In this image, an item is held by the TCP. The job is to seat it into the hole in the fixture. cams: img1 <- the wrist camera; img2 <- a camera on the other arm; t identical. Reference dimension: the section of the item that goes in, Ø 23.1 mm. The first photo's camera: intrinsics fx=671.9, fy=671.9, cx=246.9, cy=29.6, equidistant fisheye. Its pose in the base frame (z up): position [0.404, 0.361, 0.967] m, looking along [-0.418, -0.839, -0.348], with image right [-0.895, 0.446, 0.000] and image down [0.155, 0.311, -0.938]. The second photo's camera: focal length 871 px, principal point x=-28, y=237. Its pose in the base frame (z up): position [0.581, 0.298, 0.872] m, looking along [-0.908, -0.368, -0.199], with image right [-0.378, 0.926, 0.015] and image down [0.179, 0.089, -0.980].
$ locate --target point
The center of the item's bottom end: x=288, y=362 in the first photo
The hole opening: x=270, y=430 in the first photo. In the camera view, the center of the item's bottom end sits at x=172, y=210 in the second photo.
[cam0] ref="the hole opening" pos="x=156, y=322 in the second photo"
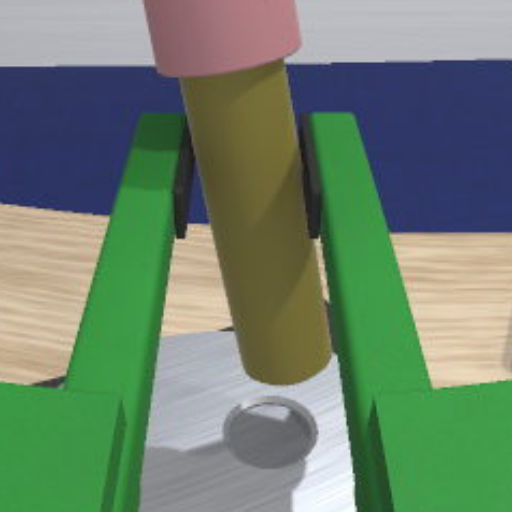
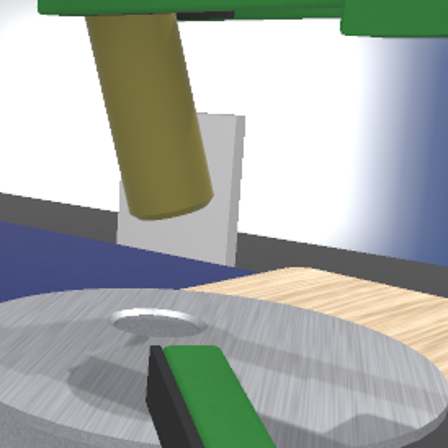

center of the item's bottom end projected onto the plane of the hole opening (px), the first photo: x=284, y=430
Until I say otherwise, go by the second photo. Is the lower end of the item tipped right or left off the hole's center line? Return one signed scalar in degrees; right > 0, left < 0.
15
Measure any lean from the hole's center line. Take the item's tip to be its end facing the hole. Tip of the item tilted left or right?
Right
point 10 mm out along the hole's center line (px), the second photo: x=159, y=287
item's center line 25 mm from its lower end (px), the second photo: x=153, y=122
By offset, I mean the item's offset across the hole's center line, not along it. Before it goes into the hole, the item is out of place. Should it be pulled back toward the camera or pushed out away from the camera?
Pulled back
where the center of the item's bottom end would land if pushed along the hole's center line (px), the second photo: x=165, y=319
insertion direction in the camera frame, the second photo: [-0.02, 0.98, 0.20]
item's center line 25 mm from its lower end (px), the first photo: x=272, y=282
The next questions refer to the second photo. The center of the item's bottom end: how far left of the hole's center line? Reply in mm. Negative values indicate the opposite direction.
-2
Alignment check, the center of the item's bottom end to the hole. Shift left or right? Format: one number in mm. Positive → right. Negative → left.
-2
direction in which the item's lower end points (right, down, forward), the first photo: [0.18, 0.97, 0.15]
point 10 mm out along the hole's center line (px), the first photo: x=270, y=410
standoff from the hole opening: 31 mm
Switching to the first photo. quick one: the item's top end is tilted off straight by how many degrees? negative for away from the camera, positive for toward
-11°
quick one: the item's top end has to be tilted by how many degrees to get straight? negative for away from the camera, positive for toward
+11°
